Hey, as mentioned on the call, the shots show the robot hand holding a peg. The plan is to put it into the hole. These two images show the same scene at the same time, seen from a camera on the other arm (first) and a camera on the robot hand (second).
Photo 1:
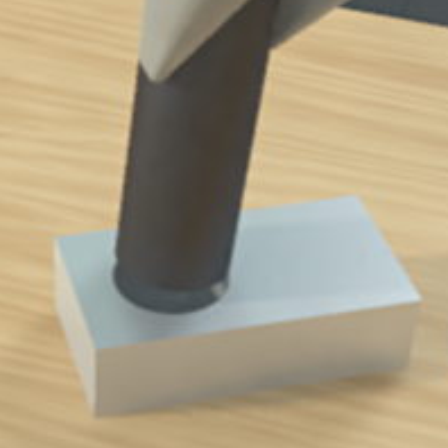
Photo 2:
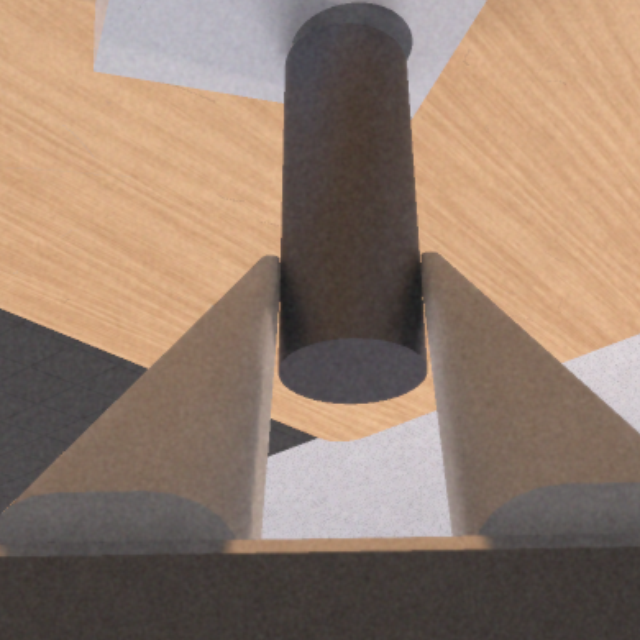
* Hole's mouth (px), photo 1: x=171, y=275
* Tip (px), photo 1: x=172, y=256
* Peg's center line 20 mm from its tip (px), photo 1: x=185, y=176
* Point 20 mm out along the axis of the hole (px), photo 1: x=175, y=200
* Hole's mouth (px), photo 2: x=351, y=49
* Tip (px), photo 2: x=345, y=68
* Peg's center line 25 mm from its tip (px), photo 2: x=348, y=165
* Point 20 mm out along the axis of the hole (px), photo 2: x=363, y=124
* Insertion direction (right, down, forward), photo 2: [-0.10, -0.85, 0.52]
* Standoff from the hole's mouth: 3 mm
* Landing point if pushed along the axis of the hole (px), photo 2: x=344, y=56
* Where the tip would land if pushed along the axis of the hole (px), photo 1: x=172, y=269
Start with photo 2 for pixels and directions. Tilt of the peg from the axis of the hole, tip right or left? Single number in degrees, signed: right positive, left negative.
5
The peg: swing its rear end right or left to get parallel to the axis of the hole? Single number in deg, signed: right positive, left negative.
5
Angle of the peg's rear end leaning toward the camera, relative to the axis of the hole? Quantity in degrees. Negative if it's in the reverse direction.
1
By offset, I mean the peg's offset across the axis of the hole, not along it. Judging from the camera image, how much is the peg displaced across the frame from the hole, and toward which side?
2 mm toward the left
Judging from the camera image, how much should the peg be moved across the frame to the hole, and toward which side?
2 mm toward the right
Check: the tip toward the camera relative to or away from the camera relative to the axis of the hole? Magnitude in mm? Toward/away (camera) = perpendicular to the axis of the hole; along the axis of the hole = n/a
2 mm away
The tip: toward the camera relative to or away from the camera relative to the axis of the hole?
Away
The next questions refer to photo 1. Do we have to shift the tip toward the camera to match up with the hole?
Yes
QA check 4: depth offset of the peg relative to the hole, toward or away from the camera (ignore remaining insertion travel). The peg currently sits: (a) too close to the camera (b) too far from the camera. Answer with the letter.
b
